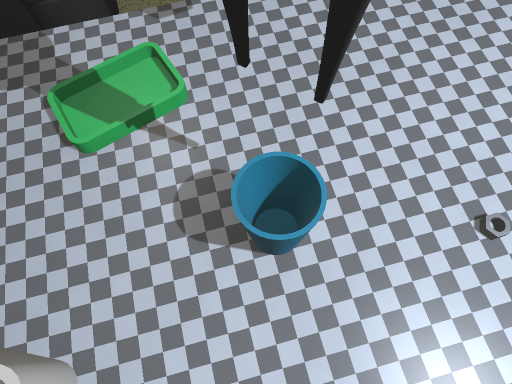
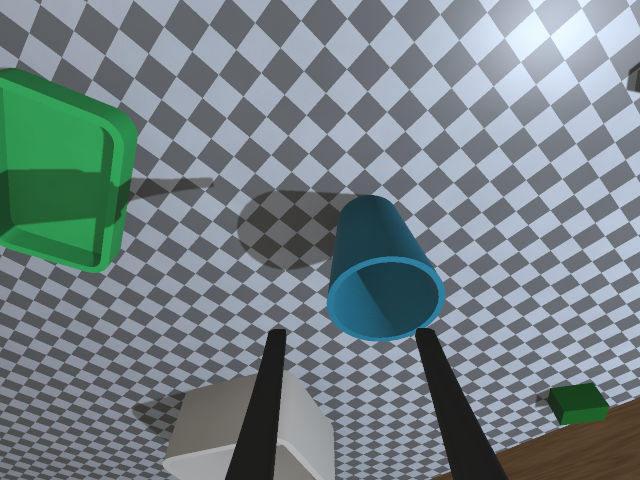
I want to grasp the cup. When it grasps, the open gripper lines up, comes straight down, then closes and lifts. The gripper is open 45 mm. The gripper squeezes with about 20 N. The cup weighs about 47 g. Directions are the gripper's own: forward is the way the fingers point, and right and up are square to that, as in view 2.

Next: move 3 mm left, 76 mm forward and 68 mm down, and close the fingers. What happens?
A finger hits the cup on the way in.

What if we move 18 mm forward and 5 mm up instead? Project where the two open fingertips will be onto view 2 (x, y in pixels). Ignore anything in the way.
[289, 286] and [406, 285]

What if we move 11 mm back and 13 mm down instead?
[286, 383] and [417, 382]
